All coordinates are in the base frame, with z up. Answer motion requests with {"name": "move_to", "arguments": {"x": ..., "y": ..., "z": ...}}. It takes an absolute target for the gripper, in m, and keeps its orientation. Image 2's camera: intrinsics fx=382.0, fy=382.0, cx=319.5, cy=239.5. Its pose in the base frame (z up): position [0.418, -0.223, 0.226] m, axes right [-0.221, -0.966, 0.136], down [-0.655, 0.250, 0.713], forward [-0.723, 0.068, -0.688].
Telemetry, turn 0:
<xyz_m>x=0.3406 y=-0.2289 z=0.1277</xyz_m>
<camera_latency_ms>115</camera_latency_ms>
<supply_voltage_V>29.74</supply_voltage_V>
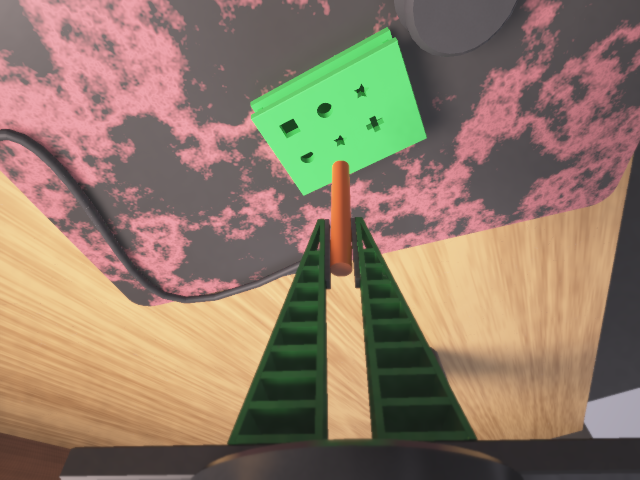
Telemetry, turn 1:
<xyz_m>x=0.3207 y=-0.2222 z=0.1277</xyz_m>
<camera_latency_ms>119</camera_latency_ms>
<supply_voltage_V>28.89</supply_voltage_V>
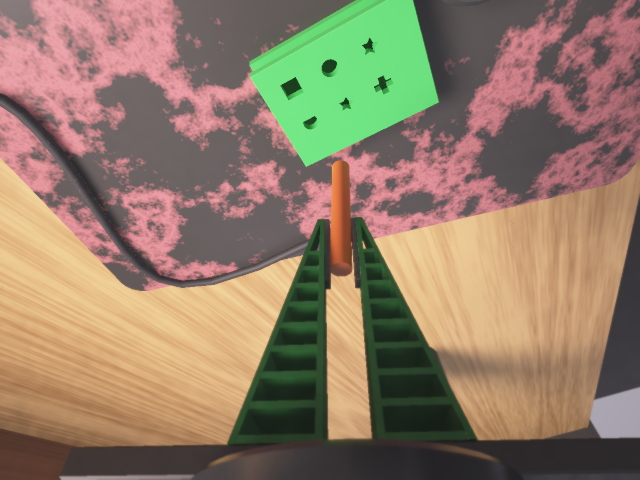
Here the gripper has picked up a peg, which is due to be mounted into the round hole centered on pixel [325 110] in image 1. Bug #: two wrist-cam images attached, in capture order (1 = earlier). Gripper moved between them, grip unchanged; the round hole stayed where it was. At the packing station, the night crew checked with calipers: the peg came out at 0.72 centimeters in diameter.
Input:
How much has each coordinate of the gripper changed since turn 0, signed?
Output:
x=-0.0199 y=0.0067 z=0.0000

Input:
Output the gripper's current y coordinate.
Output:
-0.2222
